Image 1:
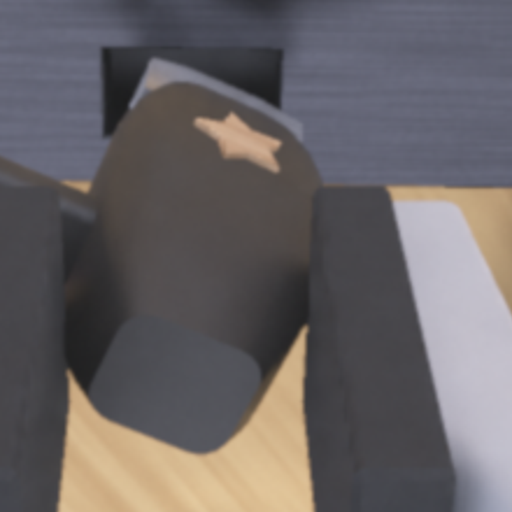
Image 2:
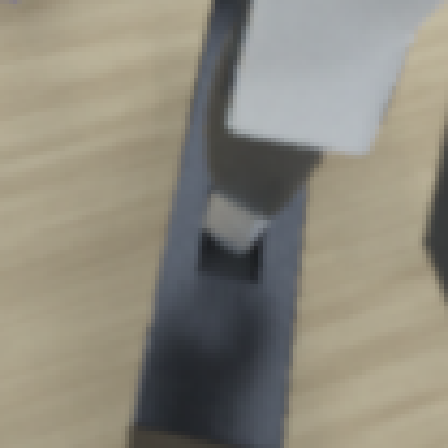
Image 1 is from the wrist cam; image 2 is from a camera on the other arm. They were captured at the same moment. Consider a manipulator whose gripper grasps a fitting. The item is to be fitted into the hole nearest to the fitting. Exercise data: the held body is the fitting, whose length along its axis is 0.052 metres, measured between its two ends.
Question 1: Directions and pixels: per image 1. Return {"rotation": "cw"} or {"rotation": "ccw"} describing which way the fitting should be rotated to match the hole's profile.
{"rotation": "ccw"}
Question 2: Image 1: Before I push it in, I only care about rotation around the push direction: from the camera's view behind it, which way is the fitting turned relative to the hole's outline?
Clockwise
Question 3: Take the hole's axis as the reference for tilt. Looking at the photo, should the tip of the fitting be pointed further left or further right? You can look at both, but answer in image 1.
It should be pointed further left.
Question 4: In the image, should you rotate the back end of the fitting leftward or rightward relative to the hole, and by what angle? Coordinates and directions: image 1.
Rightward, 2.3°
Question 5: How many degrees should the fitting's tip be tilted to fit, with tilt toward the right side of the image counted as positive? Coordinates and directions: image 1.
-2.3°
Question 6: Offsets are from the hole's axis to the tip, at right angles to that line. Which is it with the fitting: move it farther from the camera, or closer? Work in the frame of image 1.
Move it farther from the camera, 1.1 mm.
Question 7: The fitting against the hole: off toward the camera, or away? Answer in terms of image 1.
toward the camera
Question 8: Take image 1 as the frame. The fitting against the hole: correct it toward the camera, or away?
away
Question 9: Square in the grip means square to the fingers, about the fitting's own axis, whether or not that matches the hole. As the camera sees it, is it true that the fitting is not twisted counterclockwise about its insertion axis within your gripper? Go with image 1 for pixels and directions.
Yes
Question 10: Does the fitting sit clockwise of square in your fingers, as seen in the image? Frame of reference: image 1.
Yes
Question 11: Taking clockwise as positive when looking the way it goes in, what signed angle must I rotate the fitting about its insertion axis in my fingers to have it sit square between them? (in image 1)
-23.7°
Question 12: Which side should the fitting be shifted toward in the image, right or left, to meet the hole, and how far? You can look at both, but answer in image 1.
Left, 2.4 mm
